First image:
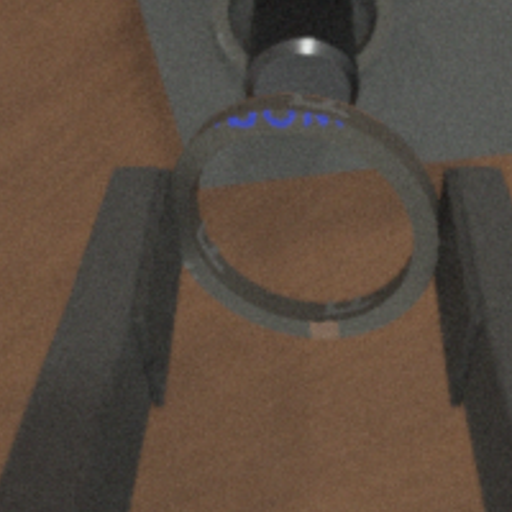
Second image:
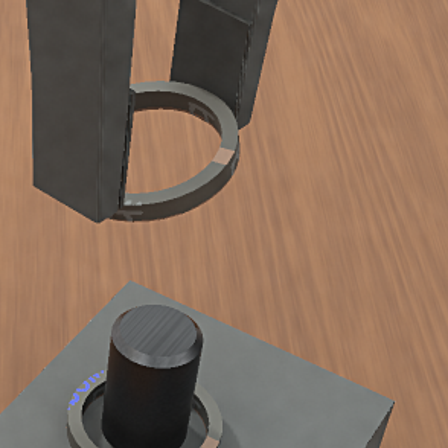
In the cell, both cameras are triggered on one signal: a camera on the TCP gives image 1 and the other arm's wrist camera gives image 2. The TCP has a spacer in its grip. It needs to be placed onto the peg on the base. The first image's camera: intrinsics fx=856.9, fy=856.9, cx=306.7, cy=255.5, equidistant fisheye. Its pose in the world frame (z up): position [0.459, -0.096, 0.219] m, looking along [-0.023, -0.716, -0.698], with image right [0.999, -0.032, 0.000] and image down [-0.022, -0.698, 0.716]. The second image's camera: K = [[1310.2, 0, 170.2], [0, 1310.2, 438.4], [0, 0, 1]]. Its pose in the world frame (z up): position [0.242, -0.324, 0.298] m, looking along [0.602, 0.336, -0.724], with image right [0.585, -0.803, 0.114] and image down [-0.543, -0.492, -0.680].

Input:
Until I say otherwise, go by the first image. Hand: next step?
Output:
Tilt the spacer's rear end 13.1° right and 6.9° farther from the camera, pivoting on its leading end. Shift the spacer 9.8 mm farther from the camera. Then slide it straight on.
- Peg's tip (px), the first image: (302, 93)
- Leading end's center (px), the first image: (305, 214)
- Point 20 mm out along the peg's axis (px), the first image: (301, 155)
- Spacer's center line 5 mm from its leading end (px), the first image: (298, 233)
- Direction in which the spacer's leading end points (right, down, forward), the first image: [0.23, -0.61, 0.76]
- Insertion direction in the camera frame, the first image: [0.00, -0.72, 0.70]
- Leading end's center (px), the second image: (148, 158)
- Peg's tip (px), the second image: (158, 330)
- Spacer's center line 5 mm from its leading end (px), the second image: (145, 141)
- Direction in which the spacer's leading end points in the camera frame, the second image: [0.12, 0.60, 0.79]
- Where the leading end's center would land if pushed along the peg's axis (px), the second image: (130, 310)
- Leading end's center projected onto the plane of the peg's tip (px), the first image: (306, 52)
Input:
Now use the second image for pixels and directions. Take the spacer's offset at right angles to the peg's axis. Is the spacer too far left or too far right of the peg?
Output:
left
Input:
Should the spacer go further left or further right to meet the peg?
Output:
right
